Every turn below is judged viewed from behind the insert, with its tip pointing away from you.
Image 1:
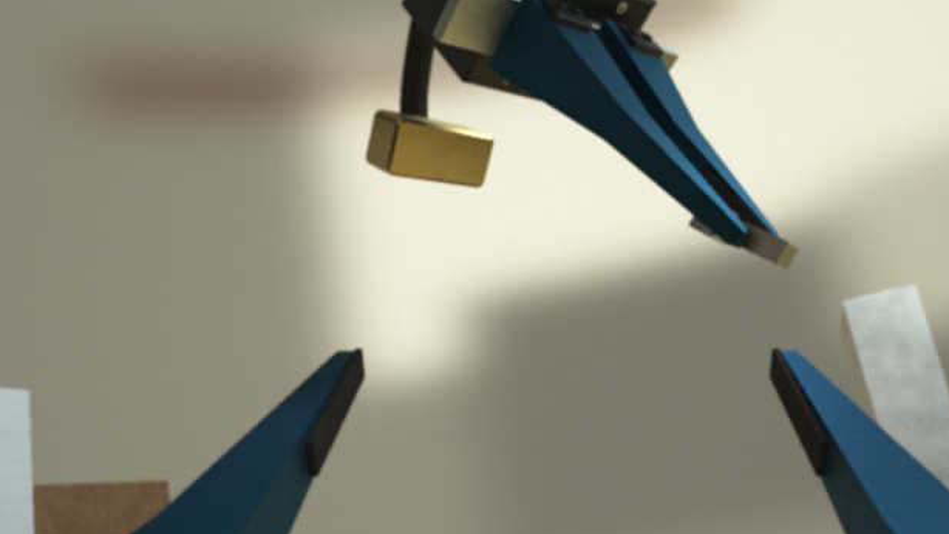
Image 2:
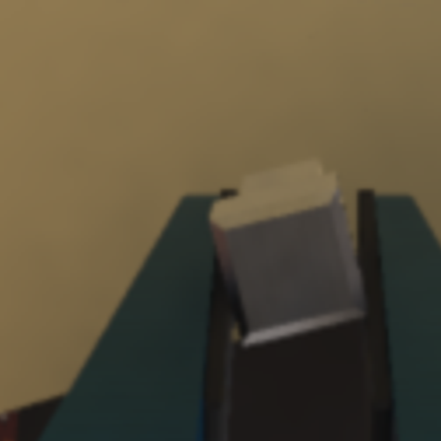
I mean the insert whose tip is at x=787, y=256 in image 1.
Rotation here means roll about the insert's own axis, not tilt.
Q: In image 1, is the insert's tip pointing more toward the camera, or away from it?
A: toward

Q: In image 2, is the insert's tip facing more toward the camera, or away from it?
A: away

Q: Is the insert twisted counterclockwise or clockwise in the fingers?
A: counterclockwise
